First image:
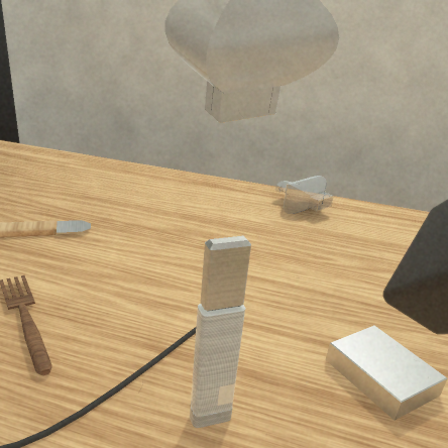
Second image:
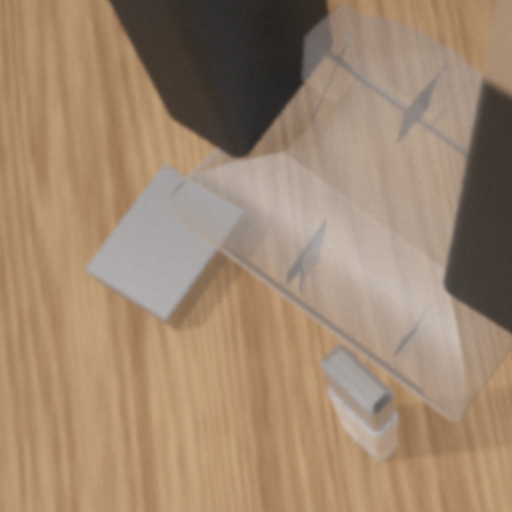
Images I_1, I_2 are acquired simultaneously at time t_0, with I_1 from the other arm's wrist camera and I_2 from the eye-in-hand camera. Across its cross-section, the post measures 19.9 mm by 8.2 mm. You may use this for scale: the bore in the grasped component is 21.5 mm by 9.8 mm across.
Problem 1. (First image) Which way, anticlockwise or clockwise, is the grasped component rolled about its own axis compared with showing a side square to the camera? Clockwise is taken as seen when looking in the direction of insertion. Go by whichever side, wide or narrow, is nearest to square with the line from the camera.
anticlockwise
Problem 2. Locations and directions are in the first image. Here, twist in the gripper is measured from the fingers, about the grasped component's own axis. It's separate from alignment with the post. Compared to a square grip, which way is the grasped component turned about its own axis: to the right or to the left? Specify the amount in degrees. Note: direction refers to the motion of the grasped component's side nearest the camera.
2° left
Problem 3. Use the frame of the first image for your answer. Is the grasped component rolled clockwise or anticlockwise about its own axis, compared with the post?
anticlockwise
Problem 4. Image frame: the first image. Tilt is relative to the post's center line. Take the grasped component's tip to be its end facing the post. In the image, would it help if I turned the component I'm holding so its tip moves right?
Yes
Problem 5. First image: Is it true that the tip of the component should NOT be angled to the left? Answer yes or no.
yes
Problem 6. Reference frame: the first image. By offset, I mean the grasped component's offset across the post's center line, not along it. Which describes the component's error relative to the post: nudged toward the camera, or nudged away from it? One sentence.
It's nudged toward the camera.
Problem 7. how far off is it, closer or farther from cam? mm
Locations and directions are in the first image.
closer, 3 mm
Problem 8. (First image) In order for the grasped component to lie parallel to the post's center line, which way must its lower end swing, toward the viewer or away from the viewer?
toward
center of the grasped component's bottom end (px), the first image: (240, 111)
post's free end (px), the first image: (228, 239)
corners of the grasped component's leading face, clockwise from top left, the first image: (203, 109), (259, 100), (276, 114), (219, 123)
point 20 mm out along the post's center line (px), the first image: (232, 197)
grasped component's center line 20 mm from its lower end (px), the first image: (247, 57)
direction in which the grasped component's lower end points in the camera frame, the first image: [-0.05, 0.75, 0.65]
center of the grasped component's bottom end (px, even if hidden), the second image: (358, 307)
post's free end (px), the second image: (356, 377)
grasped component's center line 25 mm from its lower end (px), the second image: (378, 239)
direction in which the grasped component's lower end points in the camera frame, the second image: [-0.16, 0.30, 0.94]
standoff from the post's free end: 56 mm
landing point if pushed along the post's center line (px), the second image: (368, 374)
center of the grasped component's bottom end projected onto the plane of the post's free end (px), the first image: (226, 242)
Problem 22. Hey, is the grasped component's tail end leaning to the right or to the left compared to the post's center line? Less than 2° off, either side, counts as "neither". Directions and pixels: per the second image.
right
